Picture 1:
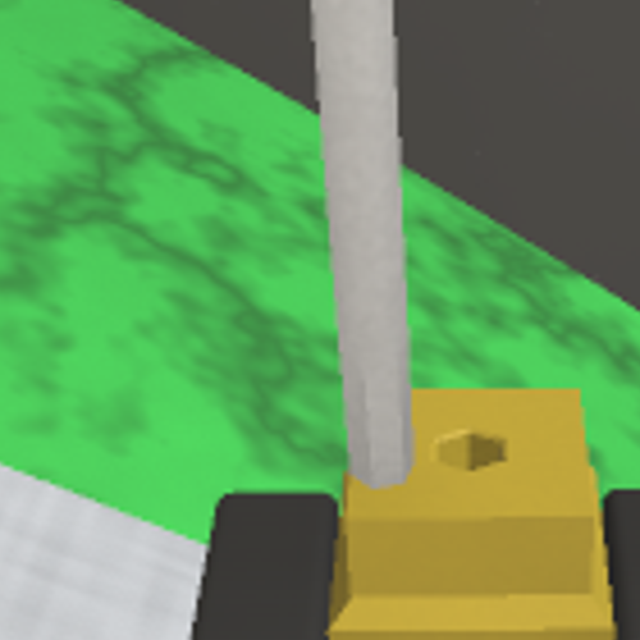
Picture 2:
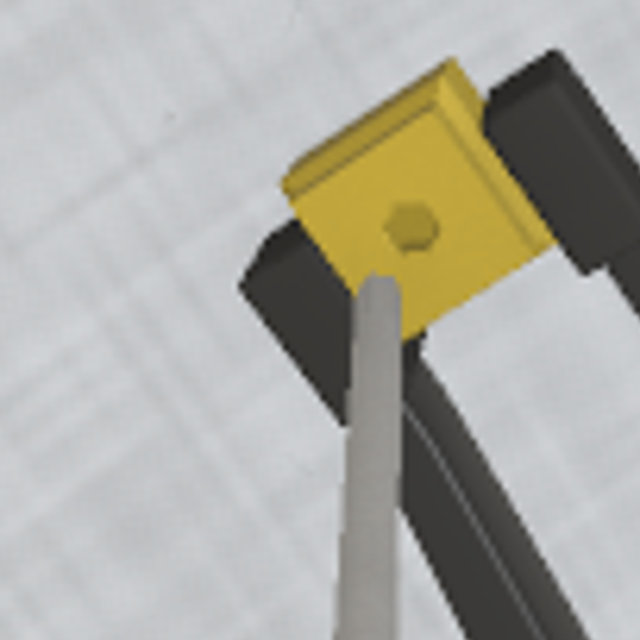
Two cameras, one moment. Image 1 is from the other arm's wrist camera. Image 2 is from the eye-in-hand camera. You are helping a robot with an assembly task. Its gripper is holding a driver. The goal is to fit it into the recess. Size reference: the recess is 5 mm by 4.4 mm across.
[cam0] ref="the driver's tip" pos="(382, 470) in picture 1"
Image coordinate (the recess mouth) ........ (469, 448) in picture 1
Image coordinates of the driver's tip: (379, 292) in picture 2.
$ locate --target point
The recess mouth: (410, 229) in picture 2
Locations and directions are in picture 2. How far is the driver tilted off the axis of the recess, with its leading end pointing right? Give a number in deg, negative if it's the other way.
-5

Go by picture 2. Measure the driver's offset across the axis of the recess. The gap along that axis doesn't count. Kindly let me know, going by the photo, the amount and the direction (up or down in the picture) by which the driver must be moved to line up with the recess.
Up, 5.9 mm

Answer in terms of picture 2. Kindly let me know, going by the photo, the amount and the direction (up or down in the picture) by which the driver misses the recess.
Down, 5.9 mm

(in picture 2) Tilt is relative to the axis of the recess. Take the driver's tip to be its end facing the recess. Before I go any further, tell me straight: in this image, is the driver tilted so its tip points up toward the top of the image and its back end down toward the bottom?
Yes

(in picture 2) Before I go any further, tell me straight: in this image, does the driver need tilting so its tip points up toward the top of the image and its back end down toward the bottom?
No
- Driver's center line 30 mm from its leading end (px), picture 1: (355, 62)
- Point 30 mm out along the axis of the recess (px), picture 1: (467, 19)
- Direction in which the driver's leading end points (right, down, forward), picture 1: [0.00, 0.66, 0.75]
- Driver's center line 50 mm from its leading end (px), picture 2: (369, 543)
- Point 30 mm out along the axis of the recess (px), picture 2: (377, 307)
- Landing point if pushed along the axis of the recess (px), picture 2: (380, 291)
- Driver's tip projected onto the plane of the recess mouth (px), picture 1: (382, 476)

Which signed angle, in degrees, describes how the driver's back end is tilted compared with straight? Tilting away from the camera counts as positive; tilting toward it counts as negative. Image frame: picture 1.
-9°

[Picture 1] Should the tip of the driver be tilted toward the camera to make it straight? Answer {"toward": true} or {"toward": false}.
{"toward": true}

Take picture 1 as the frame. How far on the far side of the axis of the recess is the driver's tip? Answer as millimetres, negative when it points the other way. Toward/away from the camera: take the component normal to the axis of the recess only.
-3.1

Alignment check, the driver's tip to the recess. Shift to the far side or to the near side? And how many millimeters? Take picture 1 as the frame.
Far side, 3.1 mm
